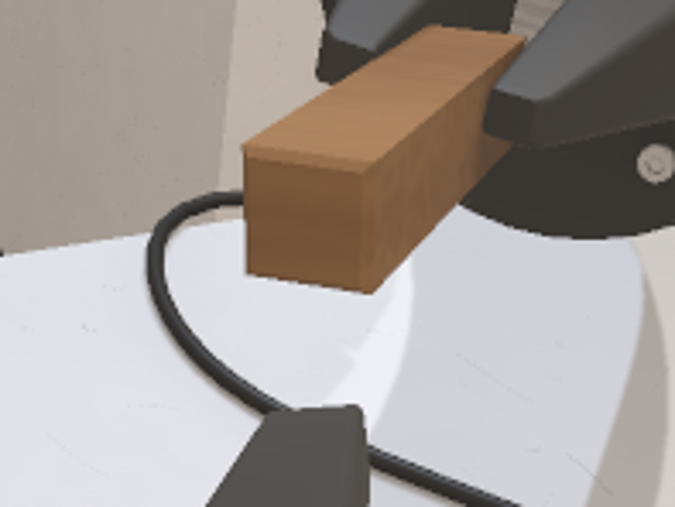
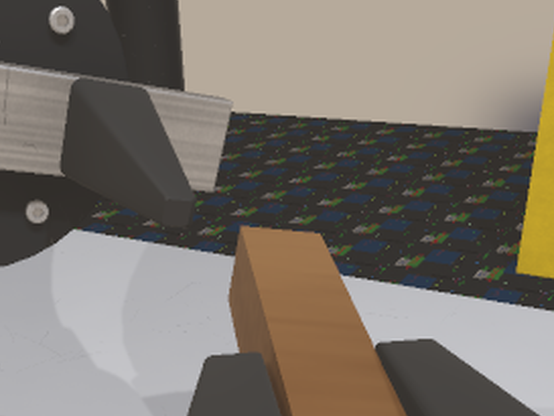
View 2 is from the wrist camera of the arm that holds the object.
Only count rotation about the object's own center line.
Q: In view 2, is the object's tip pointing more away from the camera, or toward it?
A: Away
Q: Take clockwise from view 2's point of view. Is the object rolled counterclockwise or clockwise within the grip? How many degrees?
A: Clockwise, 10°
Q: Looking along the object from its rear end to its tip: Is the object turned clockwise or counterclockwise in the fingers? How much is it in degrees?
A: Clockwise, 10°
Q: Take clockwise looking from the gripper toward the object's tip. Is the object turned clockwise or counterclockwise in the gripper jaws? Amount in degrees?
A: Clockwise, 10°
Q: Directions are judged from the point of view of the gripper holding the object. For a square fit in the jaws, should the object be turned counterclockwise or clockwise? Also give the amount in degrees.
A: Counterclockwise, 10°
